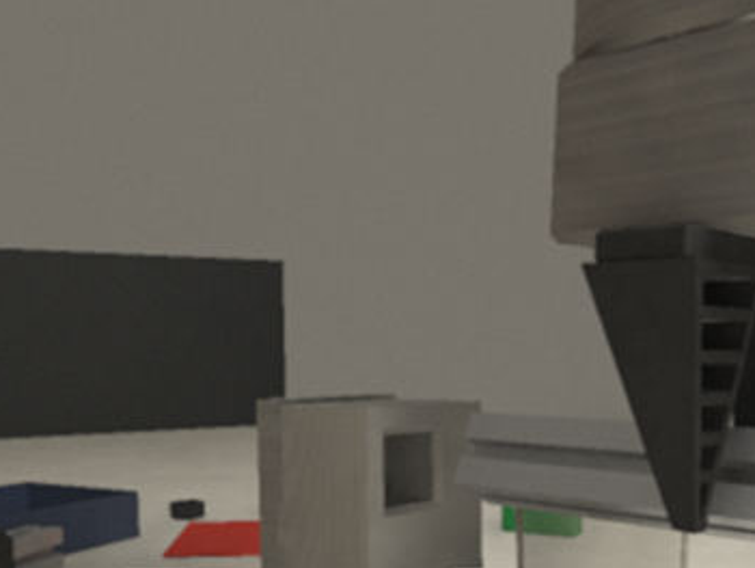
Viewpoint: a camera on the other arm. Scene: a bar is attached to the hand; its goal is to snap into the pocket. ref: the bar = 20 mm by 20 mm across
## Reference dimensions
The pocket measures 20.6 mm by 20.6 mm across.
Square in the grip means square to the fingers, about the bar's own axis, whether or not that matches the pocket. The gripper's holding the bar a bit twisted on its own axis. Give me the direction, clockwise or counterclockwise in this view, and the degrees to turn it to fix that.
Counterclockwise, 24°

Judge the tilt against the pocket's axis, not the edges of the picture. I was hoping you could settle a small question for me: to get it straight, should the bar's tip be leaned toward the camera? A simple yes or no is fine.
No

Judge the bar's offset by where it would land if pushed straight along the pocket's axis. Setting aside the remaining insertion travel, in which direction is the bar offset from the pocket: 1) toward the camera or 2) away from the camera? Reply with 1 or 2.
2

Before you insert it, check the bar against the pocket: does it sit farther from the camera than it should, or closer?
Farther

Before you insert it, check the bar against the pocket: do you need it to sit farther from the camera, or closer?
Closer

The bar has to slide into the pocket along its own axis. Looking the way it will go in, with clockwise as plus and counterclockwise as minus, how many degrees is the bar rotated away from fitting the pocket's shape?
+24°

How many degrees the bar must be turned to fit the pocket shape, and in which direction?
24° counterclockwise

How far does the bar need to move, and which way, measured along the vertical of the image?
4.7 mm toward the bottom

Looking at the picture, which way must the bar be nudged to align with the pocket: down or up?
Down

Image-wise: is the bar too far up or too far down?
Too far up
